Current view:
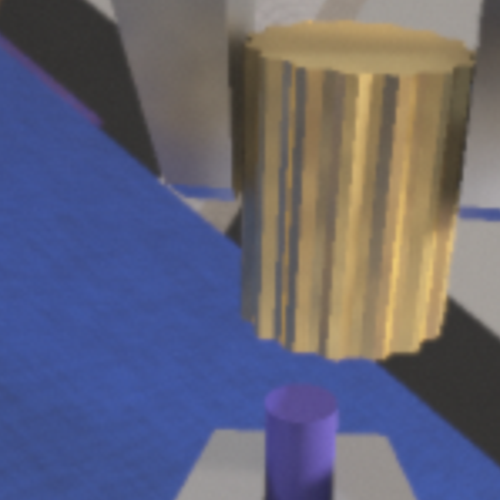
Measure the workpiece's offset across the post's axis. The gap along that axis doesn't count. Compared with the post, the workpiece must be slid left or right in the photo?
Left

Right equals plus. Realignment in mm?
-3.4 mm

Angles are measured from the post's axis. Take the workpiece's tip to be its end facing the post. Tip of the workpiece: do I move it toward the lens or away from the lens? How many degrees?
Away from the lens, 2°

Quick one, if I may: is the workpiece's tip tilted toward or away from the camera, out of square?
Toward

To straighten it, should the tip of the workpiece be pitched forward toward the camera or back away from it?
The tip should be pitched back away from the camera.

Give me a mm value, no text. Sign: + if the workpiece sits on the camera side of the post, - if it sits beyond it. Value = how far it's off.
2.6

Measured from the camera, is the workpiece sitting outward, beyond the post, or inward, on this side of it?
Inward
